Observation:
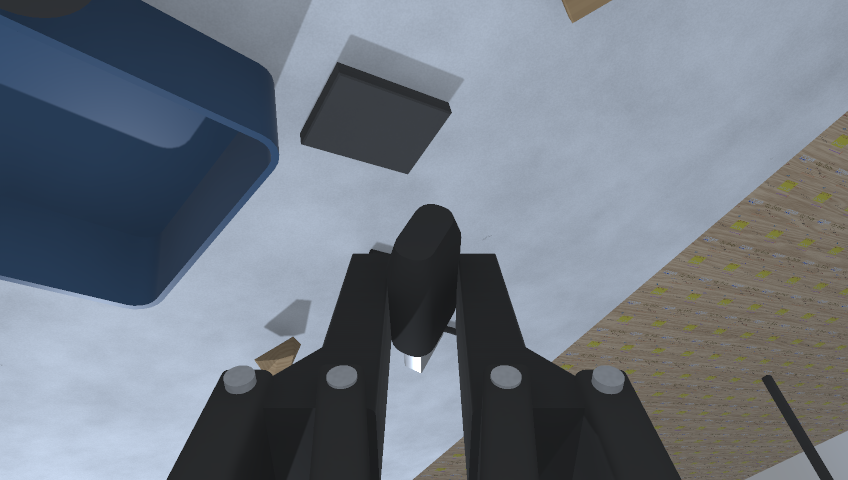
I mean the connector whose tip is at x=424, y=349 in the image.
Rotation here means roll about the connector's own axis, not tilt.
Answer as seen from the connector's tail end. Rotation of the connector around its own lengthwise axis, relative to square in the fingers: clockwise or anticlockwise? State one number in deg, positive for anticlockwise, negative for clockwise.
-27

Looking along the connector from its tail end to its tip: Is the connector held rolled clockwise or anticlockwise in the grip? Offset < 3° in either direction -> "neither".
clockwise

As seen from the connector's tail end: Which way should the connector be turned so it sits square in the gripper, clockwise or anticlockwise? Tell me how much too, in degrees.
27° anticlockwise

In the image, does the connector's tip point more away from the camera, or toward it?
away
